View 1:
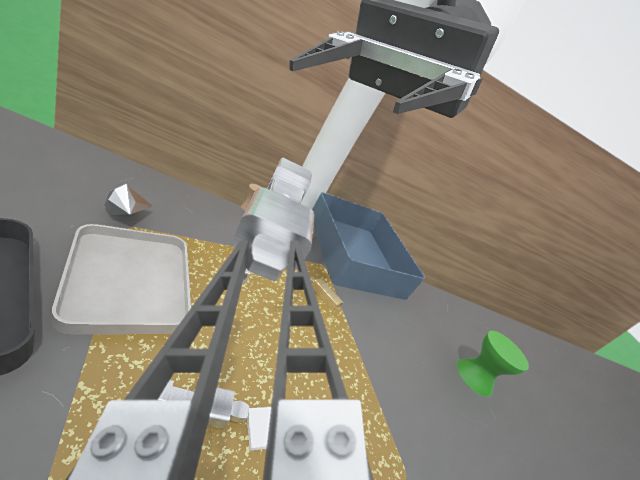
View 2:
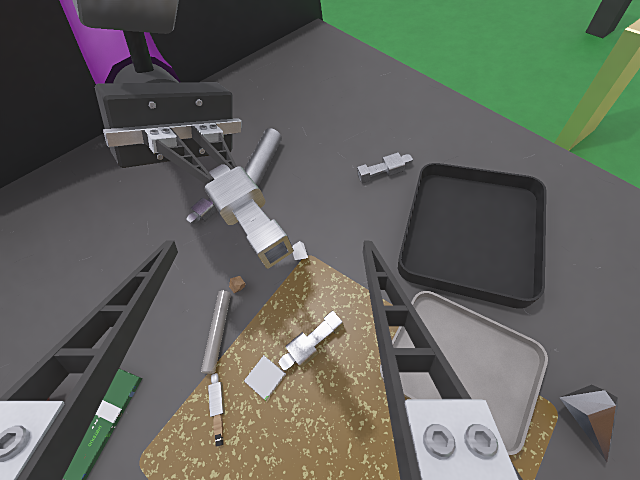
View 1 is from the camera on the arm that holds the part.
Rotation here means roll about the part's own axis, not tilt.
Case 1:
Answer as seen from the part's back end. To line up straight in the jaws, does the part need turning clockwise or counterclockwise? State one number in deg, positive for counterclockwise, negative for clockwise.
26
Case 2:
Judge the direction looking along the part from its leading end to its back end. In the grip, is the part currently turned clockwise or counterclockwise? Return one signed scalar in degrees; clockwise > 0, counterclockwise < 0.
-26
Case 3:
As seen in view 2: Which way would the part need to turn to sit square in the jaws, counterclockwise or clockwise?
clockwise
